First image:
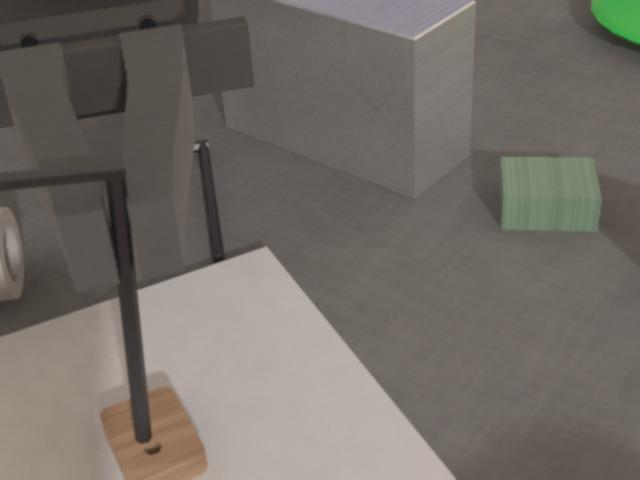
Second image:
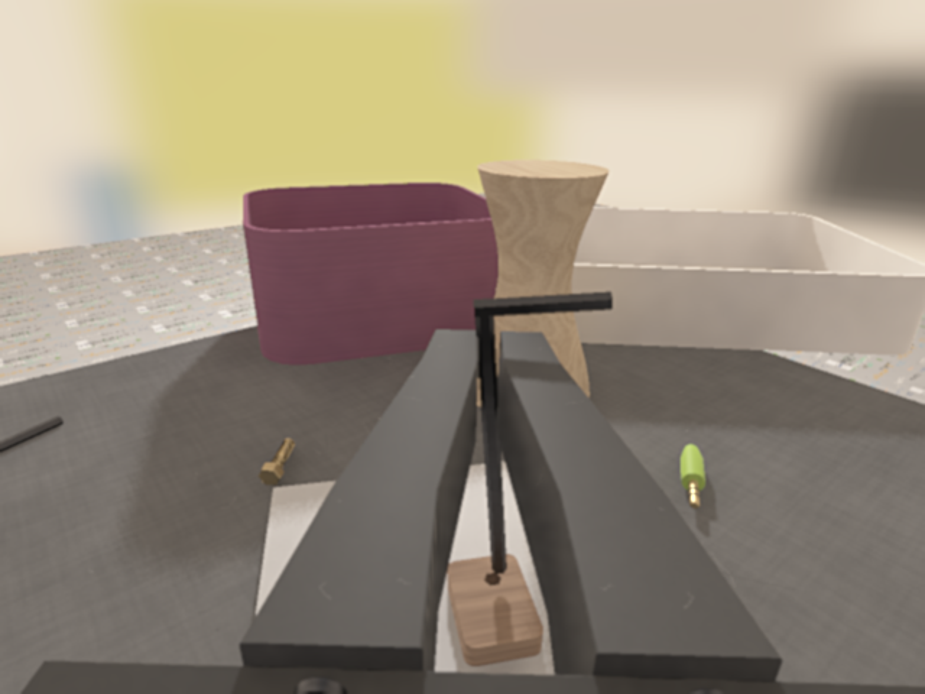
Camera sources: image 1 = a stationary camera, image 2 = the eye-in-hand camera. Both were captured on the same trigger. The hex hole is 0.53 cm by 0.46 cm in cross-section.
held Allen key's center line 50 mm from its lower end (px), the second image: (490,420)

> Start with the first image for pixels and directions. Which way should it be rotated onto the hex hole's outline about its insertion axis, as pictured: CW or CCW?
CCW

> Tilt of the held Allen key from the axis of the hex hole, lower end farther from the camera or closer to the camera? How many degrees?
closer, 1°

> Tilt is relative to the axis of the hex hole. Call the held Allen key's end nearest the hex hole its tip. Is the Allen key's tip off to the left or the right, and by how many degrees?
The left, 5°

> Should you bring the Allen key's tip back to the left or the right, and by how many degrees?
The right, 5°
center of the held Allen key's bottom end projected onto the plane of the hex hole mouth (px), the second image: (498,579)
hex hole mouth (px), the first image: (152,448)
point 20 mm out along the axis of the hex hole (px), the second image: (495,524)
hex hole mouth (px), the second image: (492,579)
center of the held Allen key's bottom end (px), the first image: (143,439)
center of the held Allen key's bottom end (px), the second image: (499,569)
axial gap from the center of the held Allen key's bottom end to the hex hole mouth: 3.8 mm
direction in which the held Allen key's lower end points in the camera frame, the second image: [0.07, 0.90, 0.44]
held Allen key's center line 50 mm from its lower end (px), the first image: (126,282)
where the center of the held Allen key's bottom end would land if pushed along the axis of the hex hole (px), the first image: (146,449)
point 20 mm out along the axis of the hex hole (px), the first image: (140,393)

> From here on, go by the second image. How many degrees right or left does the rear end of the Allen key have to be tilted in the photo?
5° right.

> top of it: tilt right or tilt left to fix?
right
